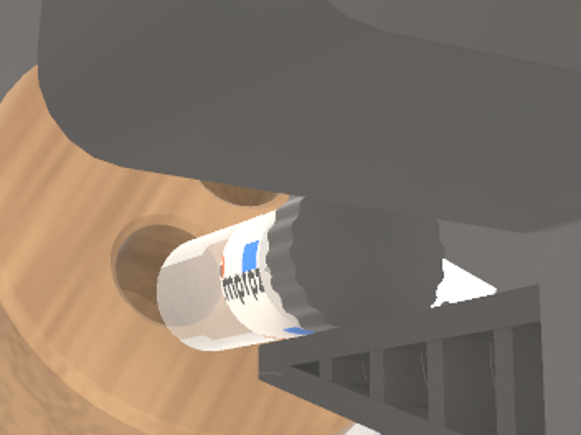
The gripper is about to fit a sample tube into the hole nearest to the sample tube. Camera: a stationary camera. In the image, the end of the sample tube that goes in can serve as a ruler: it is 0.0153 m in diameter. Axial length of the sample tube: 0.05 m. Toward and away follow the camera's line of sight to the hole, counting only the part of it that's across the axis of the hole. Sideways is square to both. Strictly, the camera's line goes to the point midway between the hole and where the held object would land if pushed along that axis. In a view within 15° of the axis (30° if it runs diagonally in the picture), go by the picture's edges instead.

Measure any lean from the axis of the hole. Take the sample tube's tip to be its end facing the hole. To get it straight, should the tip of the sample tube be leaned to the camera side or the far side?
Lean it 17° to the camera side.
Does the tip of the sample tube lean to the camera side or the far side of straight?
It leans to the far side, by 17°.
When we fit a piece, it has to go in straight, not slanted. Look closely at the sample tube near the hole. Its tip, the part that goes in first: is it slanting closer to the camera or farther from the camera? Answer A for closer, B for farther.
B
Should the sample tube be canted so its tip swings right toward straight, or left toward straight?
Right
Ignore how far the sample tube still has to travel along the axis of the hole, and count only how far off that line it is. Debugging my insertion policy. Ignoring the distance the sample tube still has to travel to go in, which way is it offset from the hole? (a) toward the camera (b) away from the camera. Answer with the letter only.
a
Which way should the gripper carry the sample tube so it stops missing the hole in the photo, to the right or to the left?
It should carry it to the left.
